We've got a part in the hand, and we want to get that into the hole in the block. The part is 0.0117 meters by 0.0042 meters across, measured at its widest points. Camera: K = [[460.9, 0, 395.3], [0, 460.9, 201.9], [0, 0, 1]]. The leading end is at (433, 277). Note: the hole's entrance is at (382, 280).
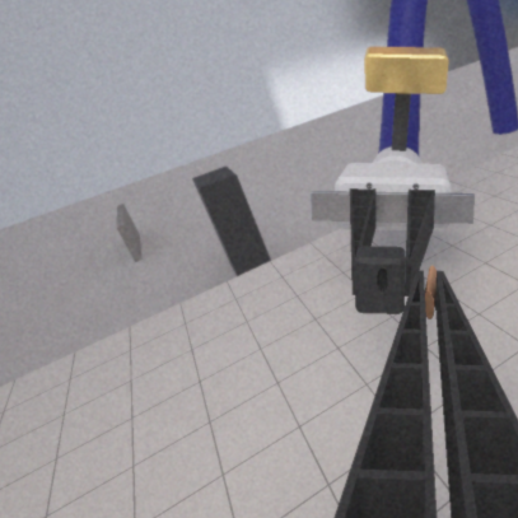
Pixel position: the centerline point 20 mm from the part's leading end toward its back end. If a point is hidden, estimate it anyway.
(430, 293)
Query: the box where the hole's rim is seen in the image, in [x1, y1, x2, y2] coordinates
[377, 268, 387, 292]
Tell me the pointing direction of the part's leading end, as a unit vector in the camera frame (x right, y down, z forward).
[0.13, -0.16, 0.98]
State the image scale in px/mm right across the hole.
2.2
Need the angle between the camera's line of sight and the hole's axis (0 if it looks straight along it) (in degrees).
26.5
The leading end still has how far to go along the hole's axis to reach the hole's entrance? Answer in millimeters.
0.9 mm
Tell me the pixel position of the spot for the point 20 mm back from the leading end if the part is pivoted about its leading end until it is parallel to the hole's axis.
(435, 299)
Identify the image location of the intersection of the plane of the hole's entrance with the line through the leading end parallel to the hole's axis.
(433, 276)
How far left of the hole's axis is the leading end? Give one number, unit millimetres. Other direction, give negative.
-22.8
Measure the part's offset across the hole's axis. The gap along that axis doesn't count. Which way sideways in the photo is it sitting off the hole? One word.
right
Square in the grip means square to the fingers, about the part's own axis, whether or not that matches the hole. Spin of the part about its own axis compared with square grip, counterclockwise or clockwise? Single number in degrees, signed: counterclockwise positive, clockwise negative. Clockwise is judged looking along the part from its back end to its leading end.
6.1
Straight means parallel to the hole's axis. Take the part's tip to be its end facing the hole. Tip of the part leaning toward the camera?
No
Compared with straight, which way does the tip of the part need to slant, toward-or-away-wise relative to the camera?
Toward the camera
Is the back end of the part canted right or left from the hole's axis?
Left
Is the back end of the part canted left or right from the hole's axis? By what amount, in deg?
5.5° left
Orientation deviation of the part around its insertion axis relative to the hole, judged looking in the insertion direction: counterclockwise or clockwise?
counterclockwise
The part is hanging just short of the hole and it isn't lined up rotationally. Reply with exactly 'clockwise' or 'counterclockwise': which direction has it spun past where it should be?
counterclockwise
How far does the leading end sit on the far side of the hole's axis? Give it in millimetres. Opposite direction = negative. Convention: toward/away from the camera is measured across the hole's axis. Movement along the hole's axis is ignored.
-2.7
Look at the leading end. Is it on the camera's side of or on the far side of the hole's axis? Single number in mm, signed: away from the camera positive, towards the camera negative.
-2.7
